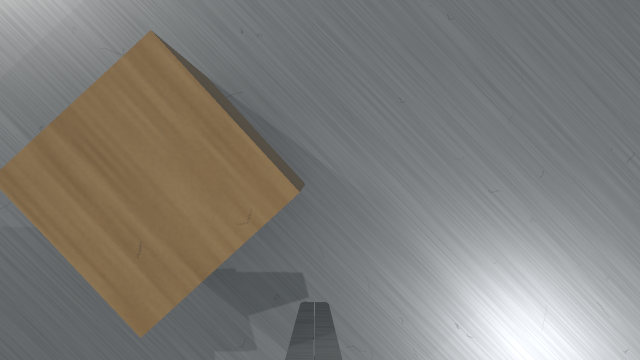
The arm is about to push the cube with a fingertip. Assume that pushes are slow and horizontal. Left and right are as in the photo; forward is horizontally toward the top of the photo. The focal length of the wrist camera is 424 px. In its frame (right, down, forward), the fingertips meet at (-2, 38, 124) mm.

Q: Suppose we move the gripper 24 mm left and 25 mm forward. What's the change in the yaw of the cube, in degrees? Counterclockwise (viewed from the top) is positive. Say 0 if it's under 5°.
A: 0
